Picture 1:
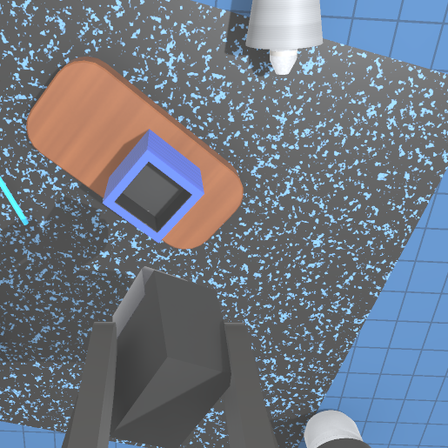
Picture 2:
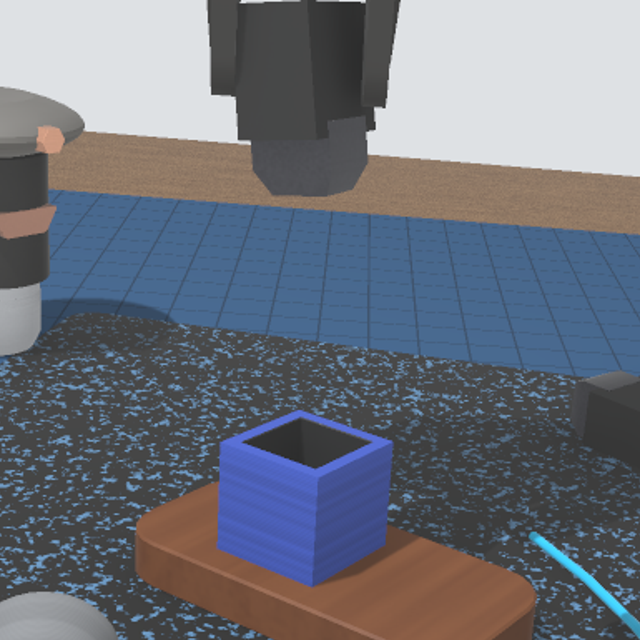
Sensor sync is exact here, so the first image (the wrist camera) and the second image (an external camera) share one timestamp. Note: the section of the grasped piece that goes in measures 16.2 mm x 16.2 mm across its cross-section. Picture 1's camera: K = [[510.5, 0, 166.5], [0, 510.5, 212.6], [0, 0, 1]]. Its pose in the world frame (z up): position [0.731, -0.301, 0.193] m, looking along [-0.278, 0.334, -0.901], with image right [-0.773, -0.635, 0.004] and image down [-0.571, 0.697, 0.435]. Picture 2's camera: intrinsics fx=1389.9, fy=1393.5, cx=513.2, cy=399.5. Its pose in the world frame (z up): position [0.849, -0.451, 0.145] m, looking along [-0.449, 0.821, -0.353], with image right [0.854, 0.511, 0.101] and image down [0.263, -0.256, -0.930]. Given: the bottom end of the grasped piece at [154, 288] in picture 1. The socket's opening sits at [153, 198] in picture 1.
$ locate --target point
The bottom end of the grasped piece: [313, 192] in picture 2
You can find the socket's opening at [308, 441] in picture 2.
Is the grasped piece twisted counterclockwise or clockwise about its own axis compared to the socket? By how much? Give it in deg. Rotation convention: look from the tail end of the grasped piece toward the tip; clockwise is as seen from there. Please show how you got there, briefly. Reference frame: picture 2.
Across its tip, its midline runs from [287, 192] to [340, 193]
Matched to the socket, that would run from [290, 192] to [336, 193]
So it's rolled about 12° counterclockwise
=> Counterclockwise, 12°
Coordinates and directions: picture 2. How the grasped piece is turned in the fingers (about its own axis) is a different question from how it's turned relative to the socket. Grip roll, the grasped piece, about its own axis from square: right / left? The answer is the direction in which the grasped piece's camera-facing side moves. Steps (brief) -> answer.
Across its tip, its midline runs from [287, 192] to [340, 193]
Square in the fingers, that would run from [283, 194] to [342, 191]
So it's rolled about 27° left
=> Left
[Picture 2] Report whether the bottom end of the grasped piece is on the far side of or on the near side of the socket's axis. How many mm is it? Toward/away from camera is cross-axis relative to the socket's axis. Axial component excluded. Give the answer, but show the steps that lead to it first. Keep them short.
Picture 2: tip at [313, 192], socket at [308, 441]
Picture 1: tip at [154, 288], socket at [153, 198]
Let g be the gap along the axis, d the offset away from picture 2's camera, and s the offset to the right in picture 2
s ≈ -1.5 mm
In picture 2 it looks 47.4 mm out along the axis: 0.92 g + 0.39 d = 47.4
In picture 1 it looks 22.8 mm out along the axis: 0.41 g + 0.91 d + 0.03 s = 22.8
Solving: g = 50.5 mm, d = 2.3 mm
=> Far side, 2.3 mm
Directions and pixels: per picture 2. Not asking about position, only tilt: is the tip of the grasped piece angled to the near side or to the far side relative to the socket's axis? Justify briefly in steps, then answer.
If it were straight, the grasped piece would be seen about 77° from end-on
It's seen about 84° from end-on
Its tail end leans 84 - 77 = 7° to the far side, so its tip points to the near side
=> Near side
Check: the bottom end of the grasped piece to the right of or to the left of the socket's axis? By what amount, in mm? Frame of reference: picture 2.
Left, 1.5 mm
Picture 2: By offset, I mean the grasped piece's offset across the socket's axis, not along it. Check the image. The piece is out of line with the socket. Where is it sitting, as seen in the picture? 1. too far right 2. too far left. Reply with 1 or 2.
2
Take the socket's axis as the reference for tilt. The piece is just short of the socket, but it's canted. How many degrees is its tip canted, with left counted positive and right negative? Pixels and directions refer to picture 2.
-7°
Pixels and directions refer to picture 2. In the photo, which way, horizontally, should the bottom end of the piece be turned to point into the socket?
Left
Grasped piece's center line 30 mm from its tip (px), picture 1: [169, 386]
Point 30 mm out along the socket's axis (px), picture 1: [150, 241]
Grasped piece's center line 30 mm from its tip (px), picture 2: [302, 30]
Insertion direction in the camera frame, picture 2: [-0.10, 0.93, 0.35]
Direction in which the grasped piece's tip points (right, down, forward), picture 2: [0.03, 0.97, 0.25]
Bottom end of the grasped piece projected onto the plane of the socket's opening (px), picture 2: [300, 437]
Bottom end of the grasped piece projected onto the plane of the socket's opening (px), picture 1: [157, 204]
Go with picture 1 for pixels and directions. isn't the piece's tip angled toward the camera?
yes
